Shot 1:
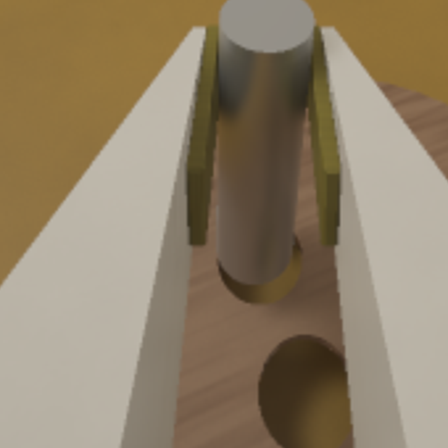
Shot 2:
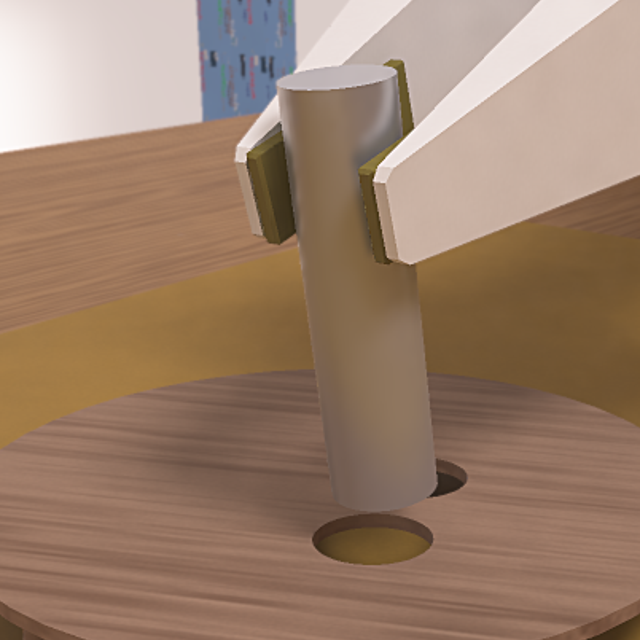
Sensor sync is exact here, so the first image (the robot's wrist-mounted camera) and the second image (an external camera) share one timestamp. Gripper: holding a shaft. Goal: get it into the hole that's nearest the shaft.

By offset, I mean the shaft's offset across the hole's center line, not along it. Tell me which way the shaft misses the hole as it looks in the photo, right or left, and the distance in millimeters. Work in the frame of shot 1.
Left, 1 millimeter
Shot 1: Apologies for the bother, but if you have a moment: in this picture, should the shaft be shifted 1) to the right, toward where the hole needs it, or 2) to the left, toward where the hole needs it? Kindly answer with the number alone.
1
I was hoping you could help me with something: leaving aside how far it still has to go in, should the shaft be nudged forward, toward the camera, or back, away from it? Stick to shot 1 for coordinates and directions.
back
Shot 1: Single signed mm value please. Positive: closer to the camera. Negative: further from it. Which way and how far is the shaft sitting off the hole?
2
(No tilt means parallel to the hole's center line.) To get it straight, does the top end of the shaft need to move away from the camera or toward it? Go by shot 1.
Toward
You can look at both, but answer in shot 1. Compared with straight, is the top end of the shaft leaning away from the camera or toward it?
Away
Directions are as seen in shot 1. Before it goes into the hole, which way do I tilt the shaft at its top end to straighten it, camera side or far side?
Camera side
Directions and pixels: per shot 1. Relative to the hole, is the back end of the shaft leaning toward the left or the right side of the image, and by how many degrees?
Toward the right side, 2 degrees
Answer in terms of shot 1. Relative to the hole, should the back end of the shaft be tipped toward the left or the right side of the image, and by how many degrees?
Toward the left side, 2 degrees
